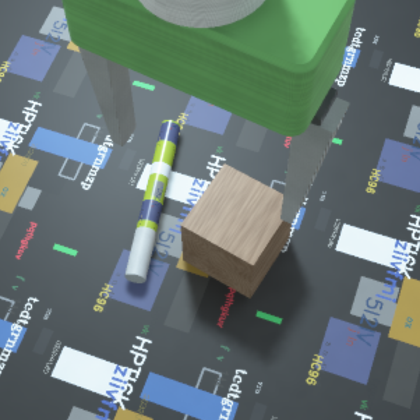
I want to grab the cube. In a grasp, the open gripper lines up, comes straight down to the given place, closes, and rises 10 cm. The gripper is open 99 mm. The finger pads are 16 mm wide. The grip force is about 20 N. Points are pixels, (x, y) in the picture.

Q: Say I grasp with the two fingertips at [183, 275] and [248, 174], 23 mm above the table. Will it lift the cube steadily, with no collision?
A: Yes.
